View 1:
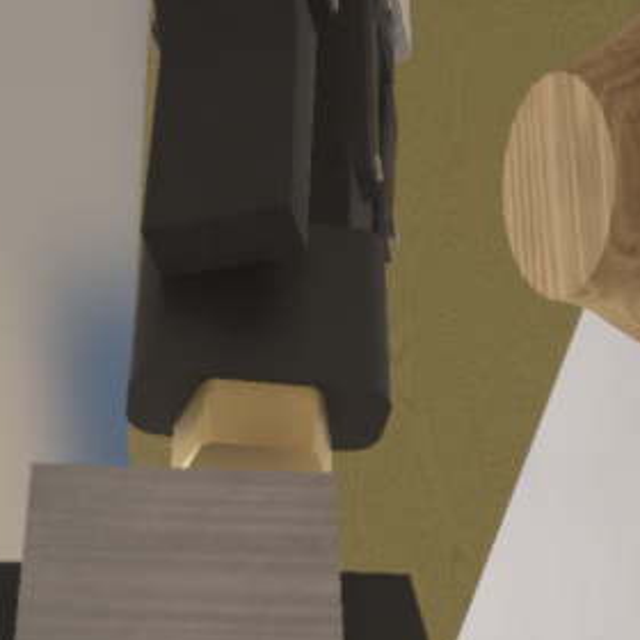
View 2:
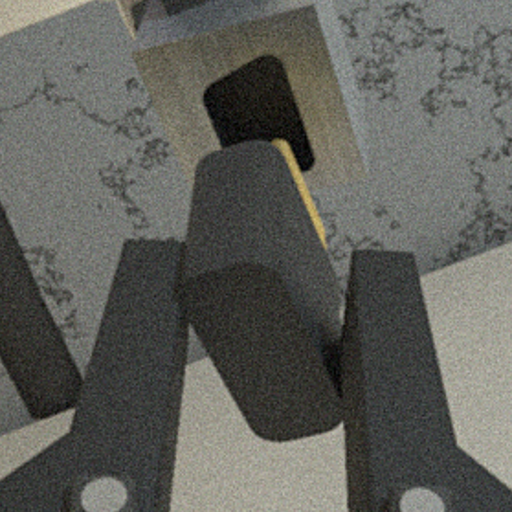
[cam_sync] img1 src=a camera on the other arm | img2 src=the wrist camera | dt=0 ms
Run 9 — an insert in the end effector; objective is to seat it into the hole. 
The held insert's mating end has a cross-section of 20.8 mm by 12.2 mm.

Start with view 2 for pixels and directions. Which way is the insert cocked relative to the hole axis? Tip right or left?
left

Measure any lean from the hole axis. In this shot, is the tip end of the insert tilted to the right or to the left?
It's tilted to the left.

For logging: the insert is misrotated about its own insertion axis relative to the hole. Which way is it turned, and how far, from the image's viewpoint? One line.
counterclockwise 3 degrees

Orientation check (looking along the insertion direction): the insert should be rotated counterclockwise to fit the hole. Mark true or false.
False

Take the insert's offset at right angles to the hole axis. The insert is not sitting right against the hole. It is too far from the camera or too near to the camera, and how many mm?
Too far from the camera, by 7.5 mm.
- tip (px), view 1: [255, 472]
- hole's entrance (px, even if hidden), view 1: [187, 537]
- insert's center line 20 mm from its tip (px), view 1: [258, 348]
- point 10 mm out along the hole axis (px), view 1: [189, 467]
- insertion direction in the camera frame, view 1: [-0.02, 0.87, -0.50]
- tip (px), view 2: [271, 195]
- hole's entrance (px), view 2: [257, 122]
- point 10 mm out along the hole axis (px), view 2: [253, 155]
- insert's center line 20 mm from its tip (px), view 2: [268, 277]
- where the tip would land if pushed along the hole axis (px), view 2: [274, 162]
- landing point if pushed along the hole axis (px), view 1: [256, 541]
